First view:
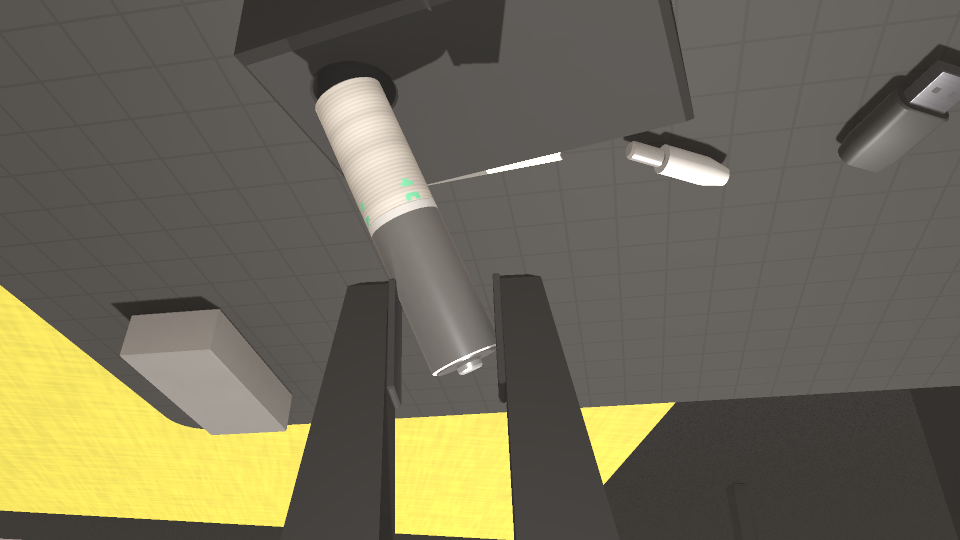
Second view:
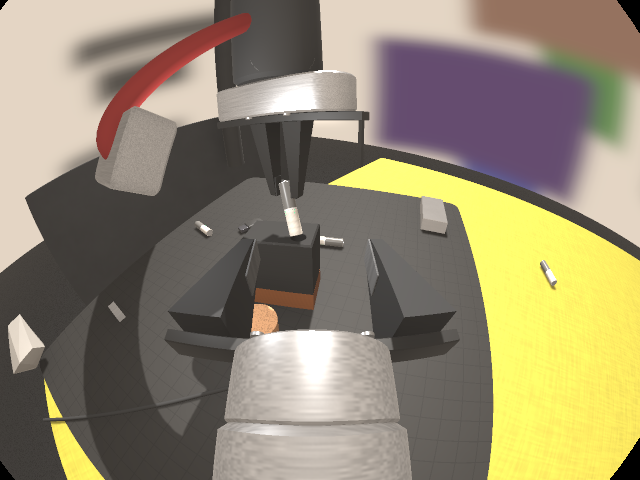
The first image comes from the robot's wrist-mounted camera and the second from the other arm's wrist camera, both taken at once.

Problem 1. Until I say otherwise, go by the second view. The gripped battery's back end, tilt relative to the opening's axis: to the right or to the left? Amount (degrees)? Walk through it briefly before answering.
Tip at (296, 235)
30 mm back along its center line: (288, 199)
If it were straight, that would be at (294, 200)
The difference has a component of 6.4 px to the left
At about 1.28 px/mm, that's 6.4 / 1.28 = 5.0 mm
Its back end leans asin(5.0 / 30) = 10° that way, so its tip points to the right
Final answer: 10° left

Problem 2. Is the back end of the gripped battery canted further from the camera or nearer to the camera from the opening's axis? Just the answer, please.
further

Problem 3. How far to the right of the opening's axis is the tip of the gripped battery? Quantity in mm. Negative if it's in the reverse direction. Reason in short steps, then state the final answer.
Tip at (296, 235), opening at (298, 237)
Gap along the axis ≈ 3.4 mm
Pushed straight in, it lands at (296, 238)
Its miss has a component of 1.8 px to the left
Scale that way ≈ 1.22 px/mm
Offset = 1.8 / 1.22 = 1.5 mm
Final answer: -1.5

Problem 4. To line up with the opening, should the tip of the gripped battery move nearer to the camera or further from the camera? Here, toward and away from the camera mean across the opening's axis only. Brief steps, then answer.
The second view: tip at (296, 235), opening at (298, 237)
The first view: tip at (347, 95), opening at (354, 92)
Let g be the gap along the axis, d the offset away from the second view's camera, and s the offset to the right in the second view
s ≈ -1.5 mm
In the second view it looks 1.6 mm out along the axis: 0.87 g + 0.49 d = 1.6
In the first view it looks -1.0 mm across the axis (right is positive): 0.73 d - 0.68 s = -1.0
Solving: g = 3.4 mm, d = -2.8 mm
Final answer: further
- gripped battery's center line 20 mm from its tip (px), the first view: (399, 211)
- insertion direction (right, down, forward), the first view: [-0.02, -0.87, 0.49]
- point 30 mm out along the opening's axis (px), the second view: (296, 203)
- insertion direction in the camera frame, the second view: [0.02, 0.87, 0.49]
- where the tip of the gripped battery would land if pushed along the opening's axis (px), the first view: (348, 78)

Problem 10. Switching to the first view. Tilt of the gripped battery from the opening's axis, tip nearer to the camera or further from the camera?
nearer
